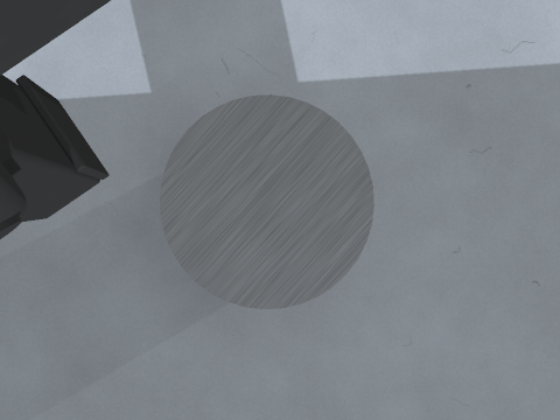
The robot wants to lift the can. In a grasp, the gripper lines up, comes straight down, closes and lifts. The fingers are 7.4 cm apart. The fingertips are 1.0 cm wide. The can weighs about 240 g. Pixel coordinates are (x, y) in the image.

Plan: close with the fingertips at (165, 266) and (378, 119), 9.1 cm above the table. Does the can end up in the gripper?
Yes.
